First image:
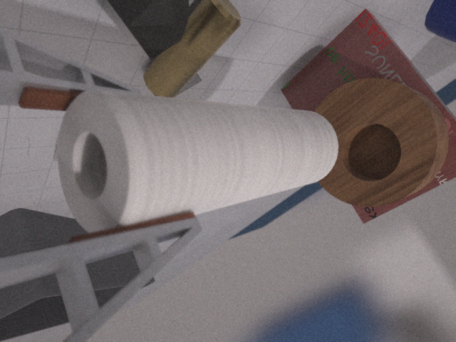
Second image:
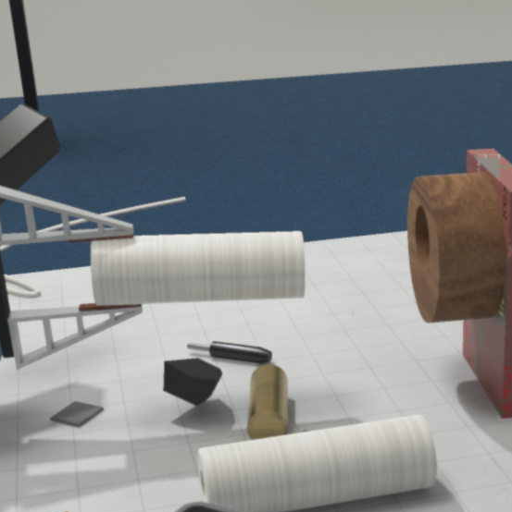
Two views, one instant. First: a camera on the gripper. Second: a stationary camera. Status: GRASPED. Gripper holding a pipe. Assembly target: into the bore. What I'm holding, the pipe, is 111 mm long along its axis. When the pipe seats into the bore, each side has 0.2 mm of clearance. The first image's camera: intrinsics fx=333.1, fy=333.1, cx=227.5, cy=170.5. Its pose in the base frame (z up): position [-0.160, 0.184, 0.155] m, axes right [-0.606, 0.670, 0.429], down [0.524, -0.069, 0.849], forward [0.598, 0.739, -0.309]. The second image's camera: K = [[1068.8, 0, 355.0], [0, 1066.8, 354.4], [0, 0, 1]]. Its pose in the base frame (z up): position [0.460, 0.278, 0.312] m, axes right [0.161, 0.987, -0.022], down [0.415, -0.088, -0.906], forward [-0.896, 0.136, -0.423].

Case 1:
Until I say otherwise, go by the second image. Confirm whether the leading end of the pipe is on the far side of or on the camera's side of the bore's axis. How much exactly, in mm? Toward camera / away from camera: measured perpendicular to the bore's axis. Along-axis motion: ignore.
1.8 mm to the camera's side
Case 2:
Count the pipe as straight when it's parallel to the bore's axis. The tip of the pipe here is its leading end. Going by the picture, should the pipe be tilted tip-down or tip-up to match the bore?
tip-up
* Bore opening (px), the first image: (369, 152)
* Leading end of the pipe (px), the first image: (302, 147)
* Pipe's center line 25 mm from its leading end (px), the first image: (275, 149)
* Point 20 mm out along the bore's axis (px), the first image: (357, 153)
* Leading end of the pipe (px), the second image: (301, 264)
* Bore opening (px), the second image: (422, 238)
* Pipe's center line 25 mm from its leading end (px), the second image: (256, 266)
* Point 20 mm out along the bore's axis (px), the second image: (386, 240)
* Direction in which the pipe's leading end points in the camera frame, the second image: [0.99, -0.04, 0.14]
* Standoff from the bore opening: 68.4 mm
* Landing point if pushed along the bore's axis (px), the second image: (424, 255)
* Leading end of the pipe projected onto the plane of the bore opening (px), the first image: (355, 145)
